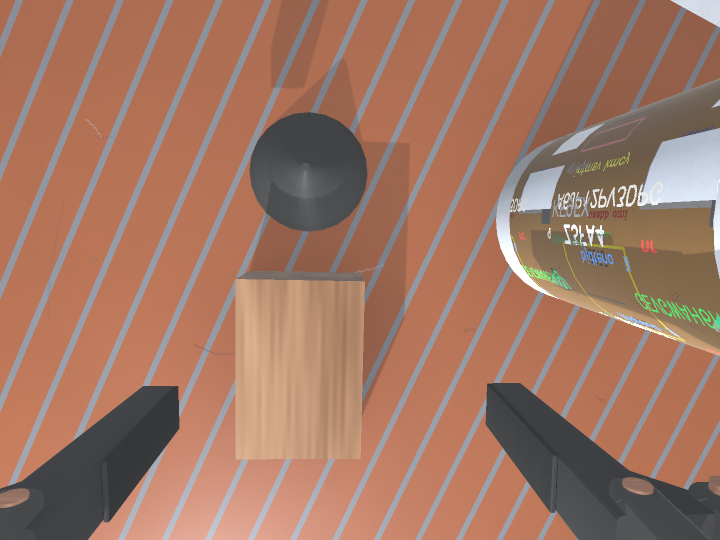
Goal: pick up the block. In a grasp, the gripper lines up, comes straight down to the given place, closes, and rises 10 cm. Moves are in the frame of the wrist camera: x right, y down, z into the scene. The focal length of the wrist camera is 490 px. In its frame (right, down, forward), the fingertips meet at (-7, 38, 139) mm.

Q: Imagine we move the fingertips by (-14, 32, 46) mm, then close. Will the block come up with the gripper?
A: No.

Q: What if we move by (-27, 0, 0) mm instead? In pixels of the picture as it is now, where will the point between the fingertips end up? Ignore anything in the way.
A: (238, 405)

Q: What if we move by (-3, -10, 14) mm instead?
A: (328, 360)

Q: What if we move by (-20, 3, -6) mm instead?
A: (260, 423)

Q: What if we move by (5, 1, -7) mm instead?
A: (353, 417)

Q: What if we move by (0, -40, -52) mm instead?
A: (320, 263)

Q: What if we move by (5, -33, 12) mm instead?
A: (352, 286)

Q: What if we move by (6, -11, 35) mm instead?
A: (357, 347)
